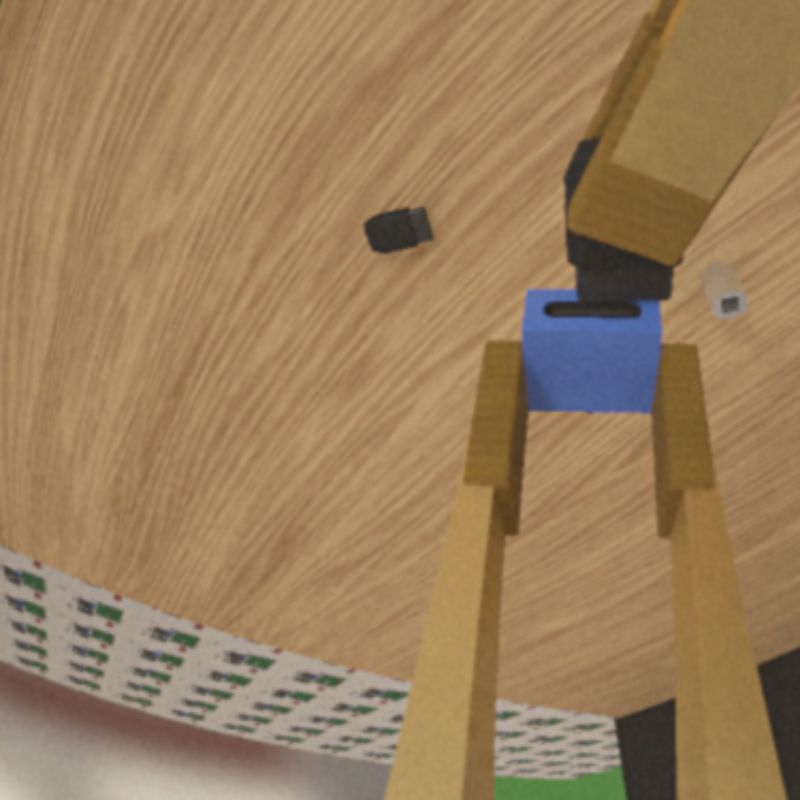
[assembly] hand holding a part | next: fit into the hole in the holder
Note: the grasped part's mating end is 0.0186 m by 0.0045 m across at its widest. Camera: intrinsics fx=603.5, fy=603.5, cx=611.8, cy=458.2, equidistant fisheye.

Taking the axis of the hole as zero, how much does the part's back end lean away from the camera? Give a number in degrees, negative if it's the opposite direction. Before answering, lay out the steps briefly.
If it were straight, the part would be seen about 50° from end-on
It's seen about 58° from end-on
Its back end leans 58 - 50 = 8° away from the camera, so its leading end points towards the camera
=> 8

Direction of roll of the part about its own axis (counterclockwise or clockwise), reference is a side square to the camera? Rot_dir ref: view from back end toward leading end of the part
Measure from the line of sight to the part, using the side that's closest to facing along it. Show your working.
Across its leading end, its midline runs from [576, 296] to [671, 295]
Square to the camera, that would run from [576, 294] to [671, 297]
So it's rolled about 4° counterclockwise
=> counterclockwise

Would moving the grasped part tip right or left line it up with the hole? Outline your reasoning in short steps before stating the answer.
Leading end at [624, 295], hole at [592, 309]
Gap along the axis ≈ 0.6 mm
Pushed straight in, it lands at [623, 298]
Its miss has a component of 30.8 px right
Scale that way ≈ 5.22 px/mm
Offset = 30.8 / 5.22 = 5.9 mm
=> left

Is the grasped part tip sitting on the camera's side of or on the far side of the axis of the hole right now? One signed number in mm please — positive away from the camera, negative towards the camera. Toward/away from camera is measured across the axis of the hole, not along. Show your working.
Leading end at [624, 295], hole at [592, 309]
Gap along the axis ≈ 0.6 mm
Pushed straight in, it lands at [623, 298]
Its miss has a component of 13.0 px away from the camera
Scale that way ≈ 3.4 px/mm
Offset = 13.0 / 3.4 = 3.8 mm
=> 3.8

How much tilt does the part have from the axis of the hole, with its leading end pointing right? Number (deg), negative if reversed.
2

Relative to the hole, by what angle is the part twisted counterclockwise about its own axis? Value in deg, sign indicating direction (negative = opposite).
1

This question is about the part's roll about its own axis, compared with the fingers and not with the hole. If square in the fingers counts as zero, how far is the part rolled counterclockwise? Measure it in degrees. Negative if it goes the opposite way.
2

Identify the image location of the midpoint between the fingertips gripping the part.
[621, 209]

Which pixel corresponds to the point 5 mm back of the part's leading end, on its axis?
[624, 273]

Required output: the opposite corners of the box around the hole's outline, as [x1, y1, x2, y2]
[543, 300, 642, 319]

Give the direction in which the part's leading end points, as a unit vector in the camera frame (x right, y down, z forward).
[-0.01, 0.67, 0.74]

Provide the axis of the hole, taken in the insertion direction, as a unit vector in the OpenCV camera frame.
[-0.04, 0.56, 0.83]

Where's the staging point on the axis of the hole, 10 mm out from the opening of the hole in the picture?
[593, 268]
